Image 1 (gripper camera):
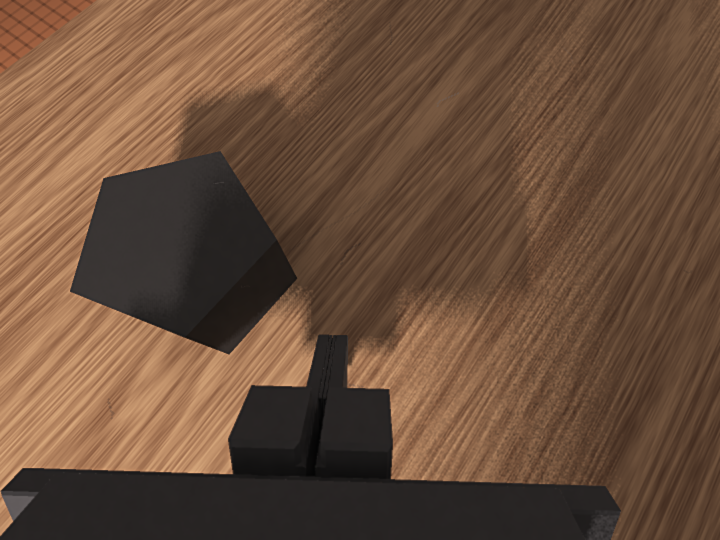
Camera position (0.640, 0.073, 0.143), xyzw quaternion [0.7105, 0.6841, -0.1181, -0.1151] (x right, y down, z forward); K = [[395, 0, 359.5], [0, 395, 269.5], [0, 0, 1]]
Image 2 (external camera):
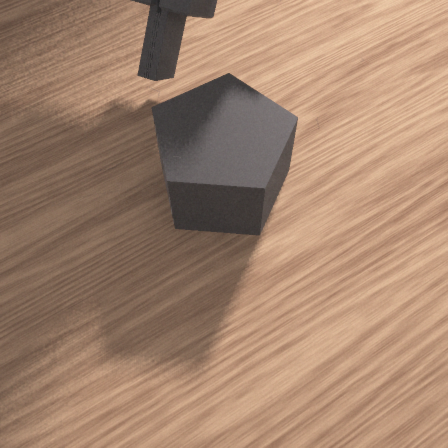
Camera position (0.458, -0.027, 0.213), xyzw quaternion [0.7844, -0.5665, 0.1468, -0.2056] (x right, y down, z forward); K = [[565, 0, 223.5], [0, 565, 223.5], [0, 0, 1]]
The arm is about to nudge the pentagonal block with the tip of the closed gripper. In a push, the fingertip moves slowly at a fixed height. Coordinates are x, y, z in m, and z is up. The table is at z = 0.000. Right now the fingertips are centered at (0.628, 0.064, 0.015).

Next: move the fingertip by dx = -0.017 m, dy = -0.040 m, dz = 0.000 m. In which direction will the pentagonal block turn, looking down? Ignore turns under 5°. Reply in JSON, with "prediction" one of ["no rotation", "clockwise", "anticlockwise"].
{"prediction": "clockwise"}
